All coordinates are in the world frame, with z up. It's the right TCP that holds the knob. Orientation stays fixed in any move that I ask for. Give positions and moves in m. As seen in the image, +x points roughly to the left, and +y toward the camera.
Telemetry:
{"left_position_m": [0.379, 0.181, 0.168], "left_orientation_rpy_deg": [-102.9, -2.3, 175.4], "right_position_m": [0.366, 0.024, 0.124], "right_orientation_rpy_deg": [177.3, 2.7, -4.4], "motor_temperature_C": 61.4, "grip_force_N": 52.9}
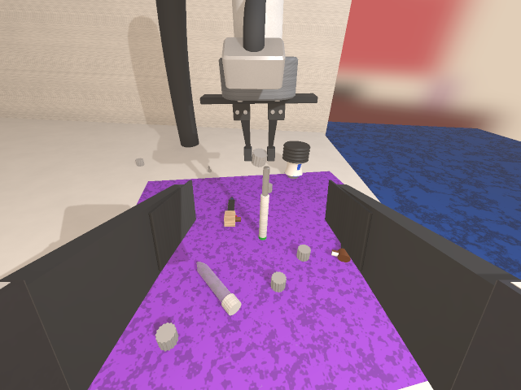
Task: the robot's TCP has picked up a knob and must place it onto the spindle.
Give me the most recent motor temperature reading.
61.4 C
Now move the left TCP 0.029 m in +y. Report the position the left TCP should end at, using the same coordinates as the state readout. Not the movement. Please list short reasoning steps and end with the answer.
Now at [0.379, 0.181, 0.168]
Move by [0.000, 0.029, 0.000]
x: 0.379 + 0.000 = 0.379
y: 0.181 + 0.029 = 0.210
z: 0.168 + 0.000 = 0.168
So: [0.379, 0.210, 0.168]
